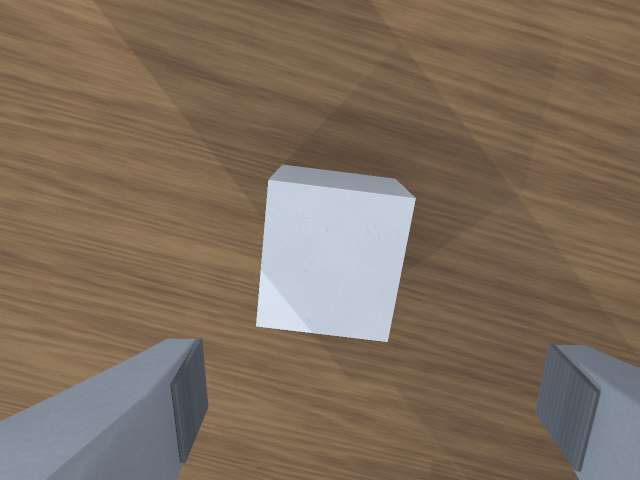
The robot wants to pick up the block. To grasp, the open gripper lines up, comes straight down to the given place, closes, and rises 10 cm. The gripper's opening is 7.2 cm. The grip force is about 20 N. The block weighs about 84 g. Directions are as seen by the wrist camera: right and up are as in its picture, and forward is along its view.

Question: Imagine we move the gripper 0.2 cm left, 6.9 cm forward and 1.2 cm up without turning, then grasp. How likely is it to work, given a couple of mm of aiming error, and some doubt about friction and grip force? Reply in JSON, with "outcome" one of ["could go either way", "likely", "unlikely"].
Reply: {"outcome": "likely"}

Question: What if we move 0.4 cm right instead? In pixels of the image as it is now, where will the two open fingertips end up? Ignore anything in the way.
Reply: (223, 371) and (558, 377)

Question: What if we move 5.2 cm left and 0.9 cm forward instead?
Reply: (0, 360) and (301, 365)

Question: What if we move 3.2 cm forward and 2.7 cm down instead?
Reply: (236, 427) and (481, 432)

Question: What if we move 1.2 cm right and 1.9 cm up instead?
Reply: (261, 287) and (598, 291)

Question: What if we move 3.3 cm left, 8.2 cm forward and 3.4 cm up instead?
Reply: (181, 227) and (353, 229)
